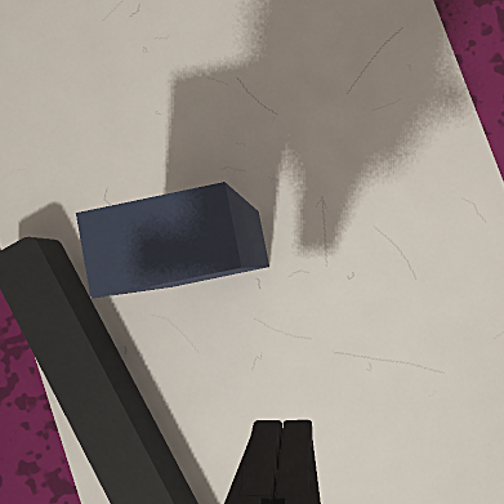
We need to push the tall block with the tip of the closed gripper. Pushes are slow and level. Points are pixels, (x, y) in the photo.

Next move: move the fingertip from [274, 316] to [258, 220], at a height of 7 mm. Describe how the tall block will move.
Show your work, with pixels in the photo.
In the photo, it goes mostly up.
The center of mass is at [192, 245]. Projected to the push's height, it's at [211, 248].
The push's line passes right of the center of mass.
Pushing up, right of the center of mass, turns it counterclockwise.
Answer: It slides, and turns counterclockwise by about 50° (seen from above).
